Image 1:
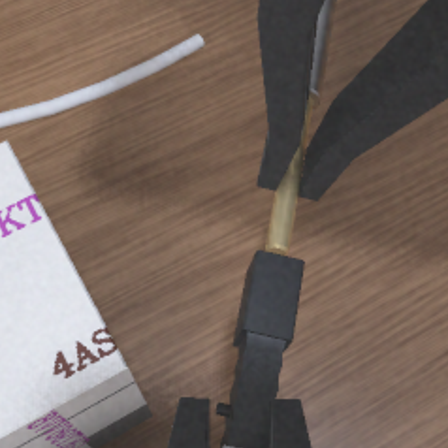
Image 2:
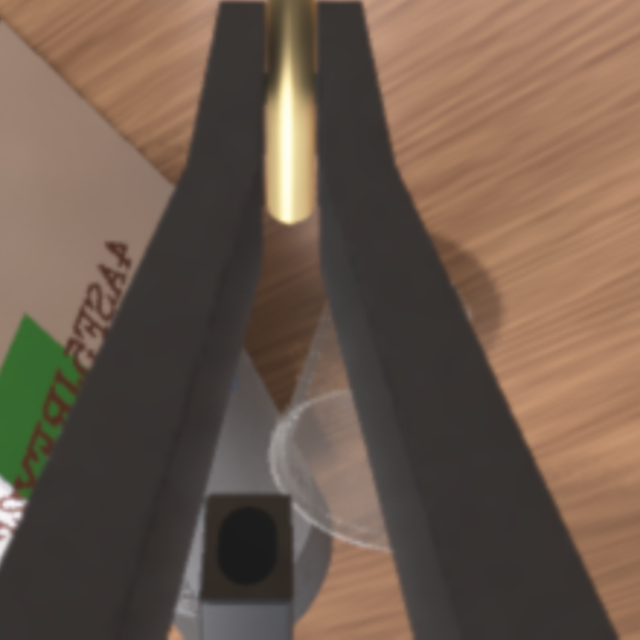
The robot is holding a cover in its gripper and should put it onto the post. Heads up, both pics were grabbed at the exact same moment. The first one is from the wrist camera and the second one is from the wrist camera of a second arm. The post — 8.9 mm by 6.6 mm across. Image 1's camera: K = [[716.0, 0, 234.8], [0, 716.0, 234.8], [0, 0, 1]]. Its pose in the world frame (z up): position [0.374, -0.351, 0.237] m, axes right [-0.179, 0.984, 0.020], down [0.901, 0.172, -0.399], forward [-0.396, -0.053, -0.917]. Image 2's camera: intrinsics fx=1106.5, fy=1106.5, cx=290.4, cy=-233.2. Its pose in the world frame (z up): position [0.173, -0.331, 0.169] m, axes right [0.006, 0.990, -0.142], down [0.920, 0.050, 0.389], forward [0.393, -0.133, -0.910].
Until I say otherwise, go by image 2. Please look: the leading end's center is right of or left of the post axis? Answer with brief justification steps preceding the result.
Leading end at [247, 544], post at [290, 203]
Gap along the axis ≈ 20.0 mm
Pushed straight on, it lands at [245, 425]
Its miss has a component of 47.0 px left
Scale that way ≈ 7.61 px/mm
Offset = 47.0 / 7.61 = 6.2 mm
=> Left

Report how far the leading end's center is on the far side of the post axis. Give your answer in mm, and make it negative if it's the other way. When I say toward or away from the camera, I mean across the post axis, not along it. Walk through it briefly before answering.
Image 2: leading end at [247, 544], post at [290, 203]
Image 1: leading end at [275, 265], post at [276, 253]
Let g be the gap along the axis, d the offset away from image 2's camera, and s the offset to the right in image 2
s ≈ -6.2 mm
In image 2 it looks 38.9 mm out along the axis: 0.74 g - 0.67 d - 0.02 s = 38.9
In image 1 it looks 2.8 mm out along the axis: 0.91 g + 0.42 d + 0.07 s = 2.8
Solving: g = 20.0 mm, d = -35.7 mm
=> -35.7
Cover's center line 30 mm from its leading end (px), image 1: [253, 392]
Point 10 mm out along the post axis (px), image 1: [271, 285]
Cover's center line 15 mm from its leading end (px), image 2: [248, 625]
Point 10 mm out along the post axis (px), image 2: [290, 257]
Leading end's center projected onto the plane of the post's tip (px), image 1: [287, 191]

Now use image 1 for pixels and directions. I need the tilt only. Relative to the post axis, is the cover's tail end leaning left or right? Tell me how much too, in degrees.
0 deg
